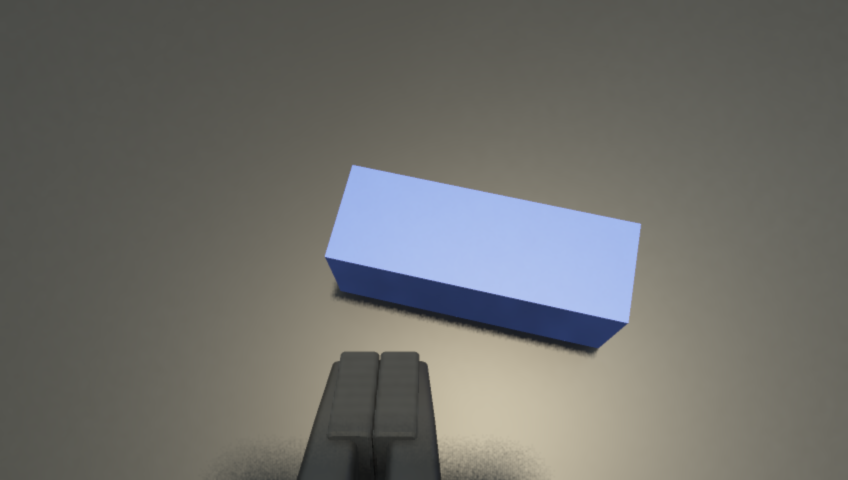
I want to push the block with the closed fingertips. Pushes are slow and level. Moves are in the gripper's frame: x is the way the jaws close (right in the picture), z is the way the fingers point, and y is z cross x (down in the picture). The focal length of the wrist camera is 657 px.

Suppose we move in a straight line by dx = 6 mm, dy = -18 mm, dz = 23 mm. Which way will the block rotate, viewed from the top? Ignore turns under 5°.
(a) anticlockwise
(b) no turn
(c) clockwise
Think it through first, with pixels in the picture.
The push goes from (381, 378) to (414, 235).
In the picture, it goes mostly up.
The center of mass is at (479, 259).
The push's line passes left of the center of mass.
Pushing up, left of the center of mass, turns it clockwise.
Answer: c
